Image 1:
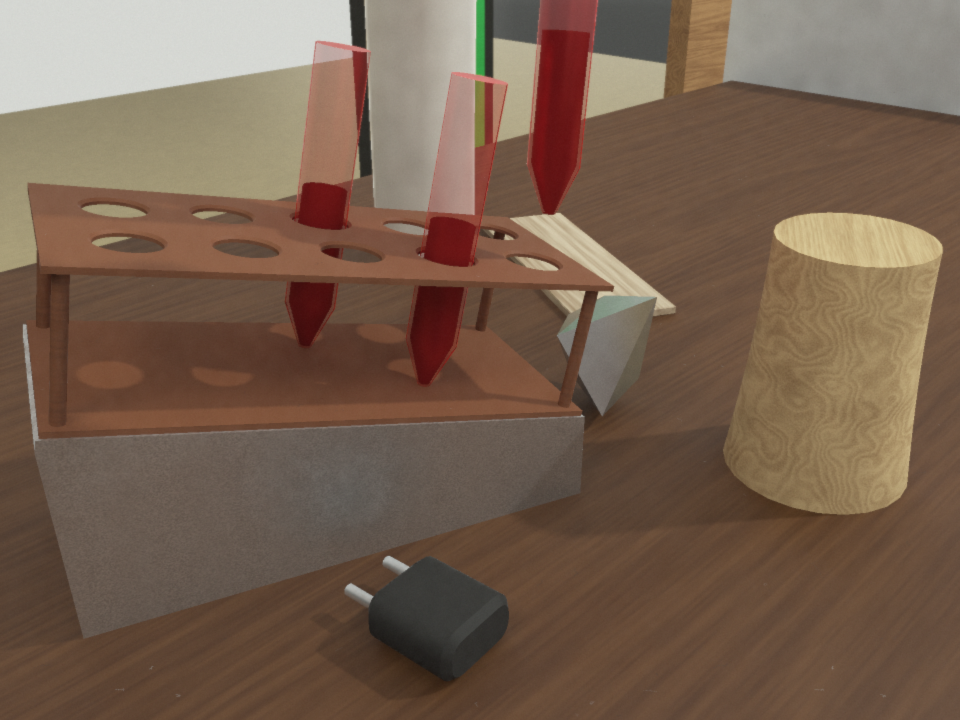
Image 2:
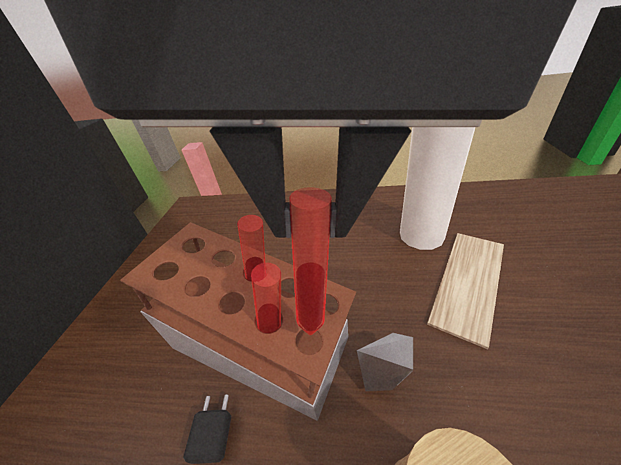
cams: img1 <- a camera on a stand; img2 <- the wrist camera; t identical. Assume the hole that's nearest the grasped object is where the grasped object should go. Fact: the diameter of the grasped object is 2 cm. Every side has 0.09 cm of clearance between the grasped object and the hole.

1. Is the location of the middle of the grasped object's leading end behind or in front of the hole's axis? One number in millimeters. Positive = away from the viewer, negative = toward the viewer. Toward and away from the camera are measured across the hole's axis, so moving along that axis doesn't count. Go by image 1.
-1.8
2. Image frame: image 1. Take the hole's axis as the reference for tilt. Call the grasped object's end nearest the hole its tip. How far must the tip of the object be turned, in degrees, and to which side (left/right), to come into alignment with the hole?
7.1 degrees, left
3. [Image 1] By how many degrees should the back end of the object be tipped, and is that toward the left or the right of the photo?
7.1°, toward the right.
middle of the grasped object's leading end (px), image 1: [548, 213]
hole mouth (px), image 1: [533, 260]
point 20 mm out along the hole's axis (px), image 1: [544, 210]
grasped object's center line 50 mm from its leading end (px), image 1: [561, 76]
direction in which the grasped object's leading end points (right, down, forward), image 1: [-0.06, 0.92, 0.38]
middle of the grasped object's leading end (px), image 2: [310, 332]
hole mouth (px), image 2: [309, 339]
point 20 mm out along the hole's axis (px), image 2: [311, 328]
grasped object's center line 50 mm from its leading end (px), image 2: [310, 289]
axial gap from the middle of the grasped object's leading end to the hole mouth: 19.7 mm
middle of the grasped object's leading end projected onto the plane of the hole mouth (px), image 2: [308, 343]
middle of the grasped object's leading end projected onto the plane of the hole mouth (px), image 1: [538, 262]
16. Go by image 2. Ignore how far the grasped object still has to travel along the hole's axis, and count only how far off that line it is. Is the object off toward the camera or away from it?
toward
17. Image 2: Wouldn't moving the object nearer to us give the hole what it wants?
No
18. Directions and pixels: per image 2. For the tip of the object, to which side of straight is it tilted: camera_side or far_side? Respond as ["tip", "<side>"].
["tip", "camera_side"]
